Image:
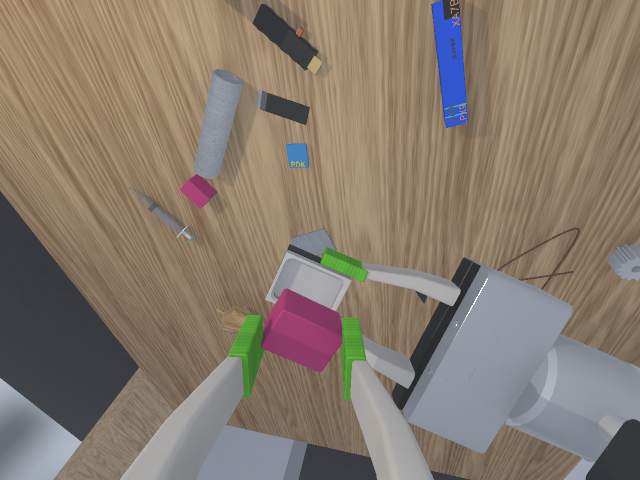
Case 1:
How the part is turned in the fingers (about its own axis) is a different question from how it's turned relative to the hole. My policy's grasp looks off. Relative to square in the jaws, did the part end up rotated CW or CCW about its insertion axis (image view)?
CW
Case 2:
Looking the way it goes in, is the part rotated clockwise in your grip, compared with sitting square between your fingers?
Yes
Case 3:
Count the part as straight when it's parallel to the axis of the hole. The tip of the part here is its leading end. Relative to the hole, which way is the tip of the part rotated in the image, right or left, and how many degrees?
Left, 3 degrees
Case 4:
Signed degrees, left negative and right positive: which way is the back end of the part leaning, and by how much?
+3°
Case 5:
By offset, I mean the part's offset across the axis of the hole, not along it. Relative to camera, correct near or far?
Near
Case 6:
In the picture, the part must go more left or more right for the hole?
More right
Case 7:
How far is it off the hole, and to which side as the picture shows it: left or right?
2 mm to the left
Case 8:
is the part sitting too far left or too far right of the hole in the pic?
too far left
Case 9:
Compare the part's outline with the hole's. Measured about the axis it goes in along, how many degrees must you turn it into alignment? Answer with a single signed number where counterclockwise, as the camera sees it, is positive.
+5 degrees
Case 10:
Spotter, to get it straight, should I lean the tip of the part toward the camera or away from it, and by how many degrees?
Away from the camera, 7°
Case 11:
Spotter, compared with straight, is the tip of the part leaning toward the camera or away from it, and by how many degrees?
Toward the camera, 7°
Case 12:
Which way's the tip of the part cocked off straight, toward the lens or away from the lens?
Toward
